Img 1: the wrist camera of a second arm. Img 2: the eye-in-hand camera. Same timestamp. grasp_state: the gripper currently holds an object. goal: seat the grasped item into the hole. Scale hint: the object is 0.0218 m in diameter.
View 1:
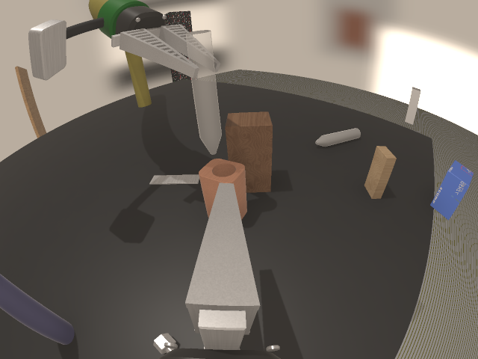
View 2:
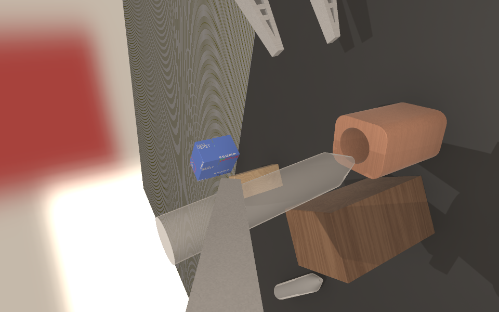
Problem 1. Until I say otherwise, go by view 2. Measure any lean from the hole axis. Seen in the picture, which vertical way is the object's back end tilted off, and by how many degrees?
Down, 4°
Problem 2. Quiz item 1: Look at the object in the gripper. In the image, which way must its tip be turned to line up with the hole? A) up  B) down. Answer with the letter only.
B
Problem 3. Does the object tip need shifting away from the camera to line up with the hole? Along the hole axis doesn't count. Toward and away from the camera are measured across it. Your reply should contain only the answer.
yes
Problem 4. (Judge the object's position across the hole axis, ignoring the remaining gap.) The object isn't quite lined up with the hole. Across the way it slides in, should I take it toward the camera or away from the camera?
away
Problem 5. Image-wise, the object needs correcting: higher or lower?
Higher
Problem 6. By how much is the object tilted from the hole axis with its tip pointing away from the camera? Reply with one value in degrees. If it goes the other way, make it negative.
1
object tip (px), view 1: (213, 153)
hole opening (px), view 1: (223, 169)
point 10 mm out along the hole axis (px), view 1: (222, 161)
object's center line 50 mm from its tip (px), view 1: (206, 105)
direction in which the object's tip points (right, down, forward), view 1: [0.07, 0.84, 0.54]
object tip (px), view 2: (351, 160)
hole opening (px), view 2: (353, 145)
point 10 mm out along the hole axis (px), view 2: (343, 148)
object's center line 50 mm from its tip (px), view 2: (289, 187)
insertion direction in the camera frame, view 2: [0.86, -0.22, 0.46]
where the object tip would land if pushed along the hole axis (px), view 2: (368, 155)
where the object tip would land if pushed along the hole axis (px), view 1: (215, 166)
